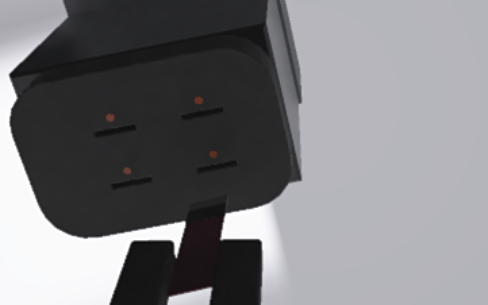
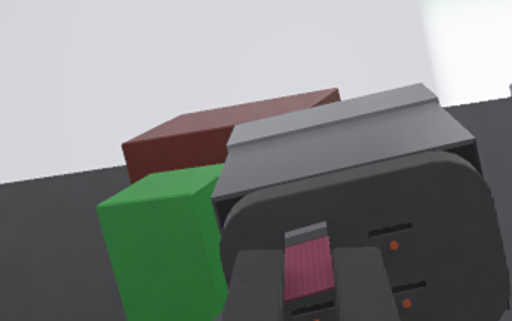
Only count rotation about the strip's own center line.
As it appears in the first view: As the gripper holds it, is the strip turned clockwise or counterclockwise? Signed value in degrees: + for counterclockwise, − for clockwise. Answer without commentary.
15
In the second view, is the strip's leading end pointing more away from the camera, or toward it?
away
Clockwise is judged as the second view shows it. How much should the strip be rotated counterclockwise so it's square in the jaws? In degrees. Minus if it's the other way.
-15
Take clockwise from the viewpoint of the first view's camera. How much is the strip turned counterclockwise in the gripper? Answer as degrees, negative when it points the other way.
15
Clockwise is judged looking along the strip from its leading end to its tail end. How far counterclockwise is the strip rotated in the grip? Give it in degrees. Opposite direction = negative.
-15
